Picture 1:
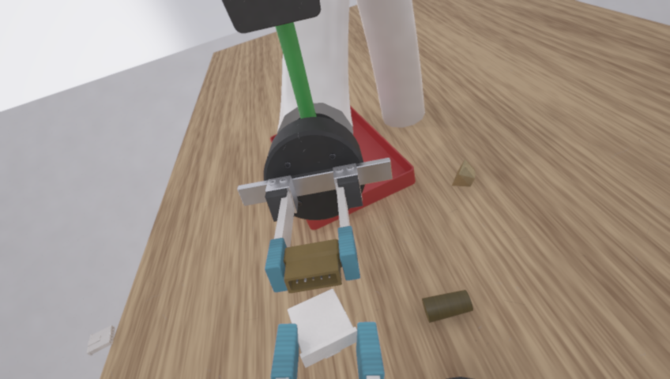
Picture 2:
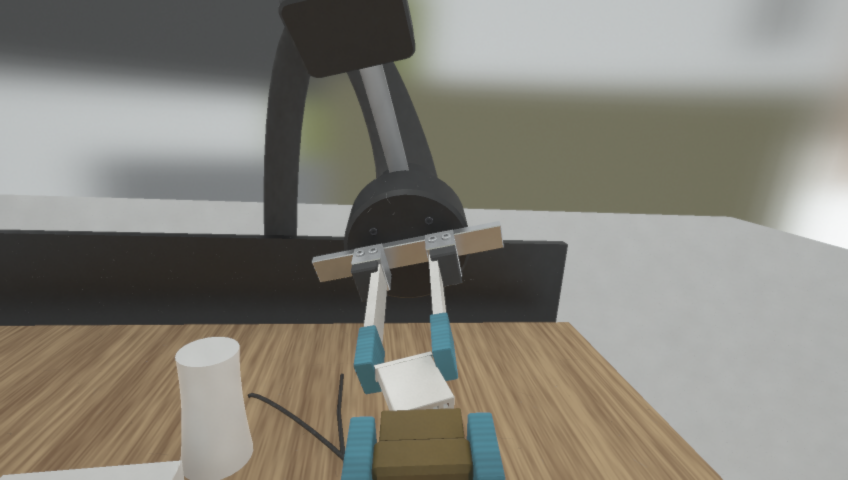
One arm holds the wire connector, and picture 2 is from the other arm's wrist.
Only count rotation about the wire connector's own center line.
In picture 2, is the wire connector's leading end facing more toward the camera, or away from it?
Toward
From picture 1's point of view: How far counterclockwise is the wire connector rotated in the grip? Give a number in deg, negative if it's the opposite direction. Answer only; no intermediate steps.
+12.7
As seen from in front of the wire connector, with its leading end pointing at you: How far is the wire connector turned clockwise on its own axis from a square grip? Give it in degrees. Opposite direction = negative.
+12.7
